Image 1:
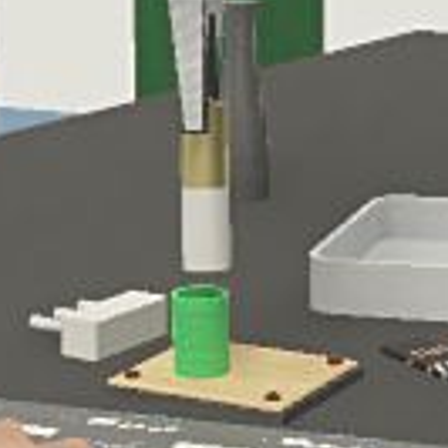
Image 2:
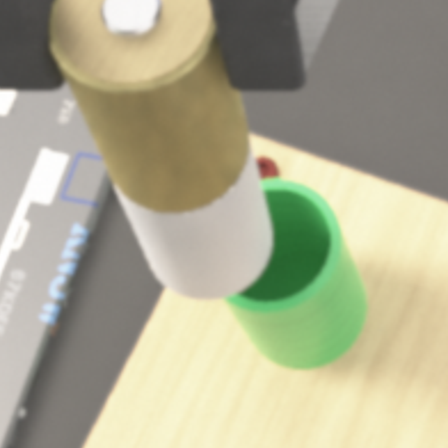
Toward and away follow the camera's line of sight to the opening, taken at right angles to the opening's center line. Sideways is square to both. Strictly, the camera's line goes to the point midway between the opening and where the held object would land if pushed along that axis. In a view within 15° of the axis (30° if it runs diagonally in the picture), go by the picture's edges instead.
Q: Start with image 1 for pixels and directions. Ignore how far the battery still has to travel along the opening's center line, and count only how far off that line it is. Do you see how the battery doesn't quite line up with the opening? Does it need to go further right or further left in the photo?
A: It needs to go further left.
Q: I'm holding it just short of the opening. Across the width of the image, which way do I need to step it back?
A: To the left.
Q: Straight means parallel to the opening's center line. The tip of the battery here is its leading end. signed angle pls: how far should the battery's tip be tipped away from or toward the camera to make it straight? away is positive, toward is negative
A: +6°
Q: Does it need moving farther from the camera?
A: Yes.
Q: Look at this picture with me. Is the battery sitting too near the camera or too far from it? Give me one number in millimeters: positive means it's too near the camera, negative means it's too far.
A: +6 mm
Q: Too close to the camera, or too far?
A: Too close.
